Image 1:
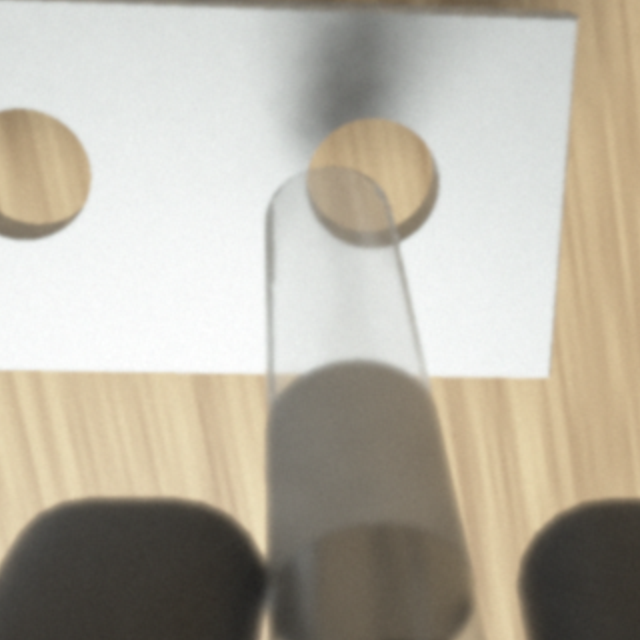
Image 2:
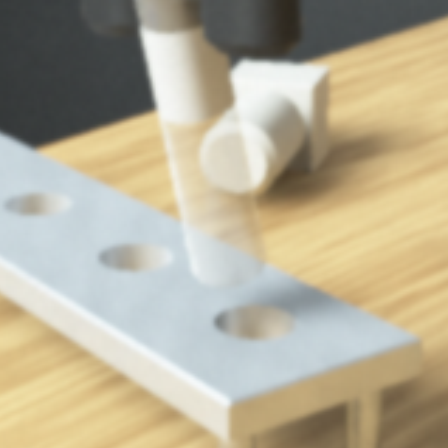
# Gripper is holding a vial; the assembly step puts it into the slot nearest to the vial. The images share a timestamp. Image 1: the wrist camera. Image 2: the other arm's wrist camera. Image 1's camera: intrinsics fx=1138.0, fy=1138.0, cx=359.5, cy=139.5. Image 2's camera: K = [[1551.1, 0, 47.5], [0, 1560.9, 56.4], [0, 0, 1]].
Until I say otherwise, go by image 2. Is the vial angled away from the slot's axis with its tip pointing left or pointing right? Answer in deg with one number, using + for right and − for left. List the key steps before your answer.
Tip at (230, 268)
30 mm back along its center line: (192, 80)
If it were straight, that would be at (229, 63)
The difference has a component of 36.2 px left
At about 7.38 px/mm, that's 36.2 / 7.38 = 4.9 mm
Its tail end leans asin(4.9 / 30) = 9° that way, so its tip points right
Answer: 9
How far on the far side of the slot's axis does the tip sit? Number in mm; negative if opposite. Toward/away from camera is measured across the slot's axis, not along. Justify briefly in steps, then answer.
Image 2: tip at (230, 268), slot at (255, 322)
Image 1: tip at (328, 218), slot at (373, 184)
Let g be the gap along the axis, d the offset away from image 2's camera, and s the offset to the right in image 2
s ≈ -3.5 mm
In image 2 it looks 7.4 mm out along the axis: 0.91 g + 0.41 d = 7.4
In image 1 it looks 1.6 mm out along the axis: 0.25 g - 0.8 d - 0.54 s = 1.6
Solving: g = 7.0 mm, d = 2.5 mm
Answer: 2.5
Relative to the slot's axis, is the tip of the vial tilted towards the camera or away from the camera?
Away
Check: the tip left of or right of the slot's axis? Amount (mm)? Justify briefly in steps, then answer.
Tip at (230, 268), slot at (255, 322)
Gap along the axis ≈ 7.0 mm
Pushed straight in, it lands at (230, 314)
Its miss has a component of 24.4 px left
Scale that way ≈ 7.07 px/mm
Offset = 24.4 / 7.07 = 3.5 mm
Answer: Left, 3.5 mm
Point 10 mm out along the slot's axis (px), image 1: (381, 215)
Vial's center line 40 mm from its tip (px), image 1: (373, 612)
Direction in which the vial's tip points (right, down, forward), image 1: [-0.08, -0.43, 0.90]
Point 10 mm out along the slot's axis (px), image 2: (255, 255)
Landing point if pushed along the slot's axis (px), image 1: (325, 196)
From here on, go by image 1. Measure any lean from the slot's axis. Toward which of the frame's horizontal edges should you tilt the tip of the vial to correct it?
Toward the bottom edge
